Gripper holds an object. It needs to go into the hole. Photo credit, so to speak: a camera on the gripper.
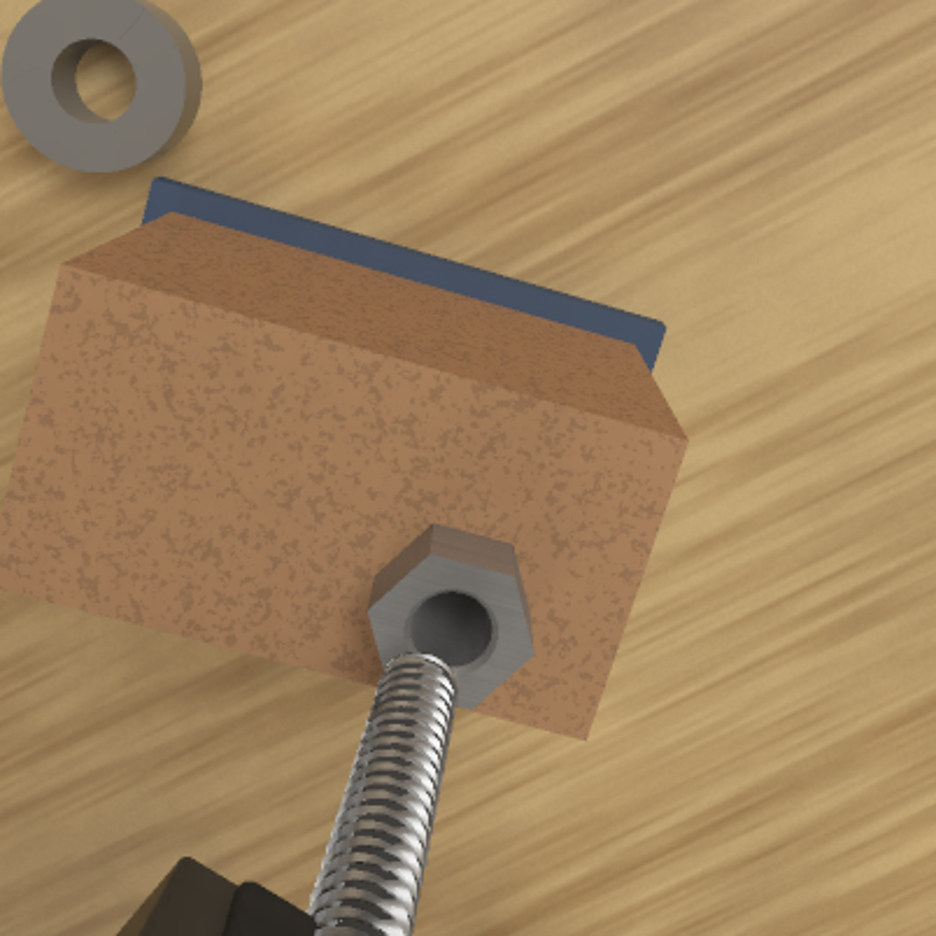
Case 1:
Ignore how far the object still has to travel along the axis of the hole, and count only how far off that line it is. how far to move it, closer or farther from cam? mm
closer, 5.5 mm
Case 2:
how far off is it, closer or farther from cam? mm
farther, 5.5 mm
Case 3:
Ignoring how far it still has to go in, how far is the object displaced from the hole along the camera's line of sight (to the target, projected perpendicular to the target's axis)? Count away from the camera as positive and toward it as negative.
+5.5 mm
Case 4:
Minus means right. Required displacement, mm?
-3.4 mm
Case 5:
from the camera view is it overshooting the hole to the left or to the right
to the left
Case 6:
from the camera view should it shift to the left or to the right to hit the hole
to the right
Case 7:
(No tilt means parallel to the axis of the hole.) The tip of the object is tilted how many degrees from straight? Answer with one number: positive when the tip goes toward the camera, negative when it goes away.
+4°
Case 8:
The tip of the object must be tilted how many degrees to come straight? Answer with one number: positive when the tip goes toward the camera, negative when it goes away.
-4°
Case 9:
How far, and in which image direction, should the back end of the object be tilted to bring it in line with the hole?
6° to the right
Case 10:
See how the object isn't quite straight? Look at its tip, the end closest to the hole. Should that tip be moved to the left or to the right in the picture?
Left
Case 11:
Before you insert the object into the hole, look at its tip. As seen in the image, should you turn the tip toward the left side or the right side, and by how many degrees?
The left side, 6 degrees
